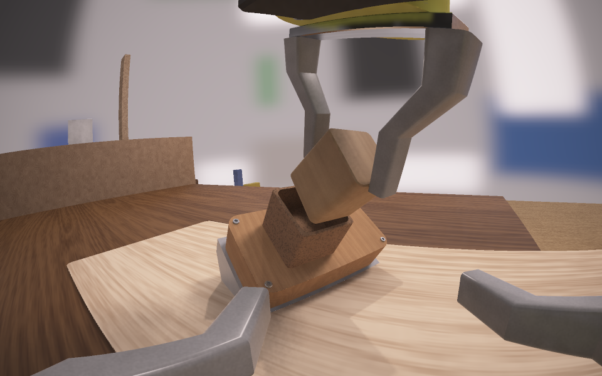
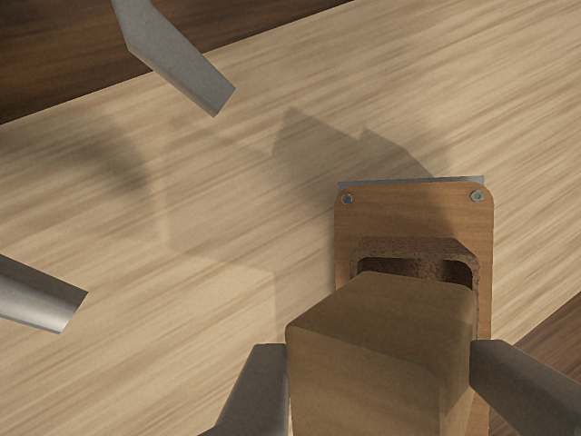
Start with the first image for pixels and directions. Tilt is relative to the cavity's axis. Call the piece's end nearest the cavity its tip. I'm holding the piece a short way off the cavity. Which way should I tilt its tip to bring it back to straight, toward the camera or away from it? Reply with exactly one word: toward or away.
toward
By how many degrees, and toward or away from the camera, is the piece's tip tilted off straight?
9 degrees, away from the camera.
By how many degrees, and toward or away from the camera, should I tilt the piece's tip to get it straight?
9 degrees, toward the camera.
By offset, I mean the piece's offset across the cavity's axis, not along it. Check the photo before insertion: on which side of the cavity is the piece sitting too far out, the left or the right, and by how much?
The right, 1.3 mm
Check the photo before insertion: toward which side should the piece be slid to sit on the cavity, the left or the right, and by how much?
The left, 1.3 mm
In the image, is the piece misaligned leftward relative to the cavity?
No
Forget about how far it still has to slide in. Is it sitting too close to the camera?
No
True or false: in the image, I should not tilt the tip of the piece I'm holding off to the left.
True
